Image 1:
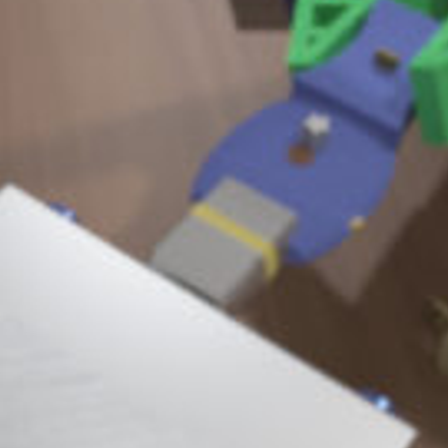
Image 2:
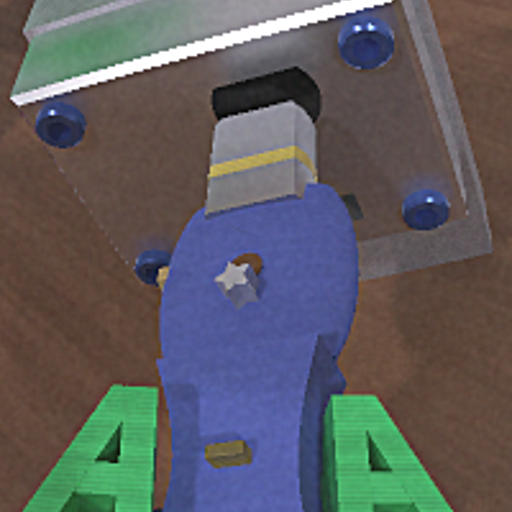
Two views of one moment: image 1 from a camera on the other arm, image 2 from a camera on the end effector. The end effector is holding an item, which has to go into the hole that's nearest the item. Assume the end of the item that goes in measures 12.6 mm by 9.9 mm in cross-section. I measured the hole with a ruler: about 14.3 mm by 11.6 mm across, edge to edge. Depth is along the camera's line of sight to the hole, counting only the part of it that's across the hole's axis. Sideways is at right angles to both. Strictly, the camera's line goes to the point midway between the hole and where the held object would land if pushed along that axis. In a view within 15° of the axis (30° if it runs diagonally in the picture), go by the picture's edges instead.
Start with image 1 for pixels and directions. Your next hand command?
It's lined up and straight, so slide it straight in.
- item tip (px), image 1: [182, 296]
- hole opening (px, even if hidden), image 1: [155, 327]
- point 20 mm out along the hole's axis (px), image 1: [253, 224]
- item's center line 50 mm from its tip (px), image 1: [391, 73]
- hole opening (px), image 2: [266, 102]
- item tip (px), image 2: [265, 128]
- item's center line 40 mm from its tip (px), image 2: [250, 408]
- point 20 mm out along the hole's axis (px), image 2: [260, 217]
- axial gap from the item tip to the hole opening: 5.3 mm
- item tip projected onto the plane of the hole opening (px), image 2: [267, 100]
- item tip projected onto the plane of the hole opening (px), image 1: [154, 325]
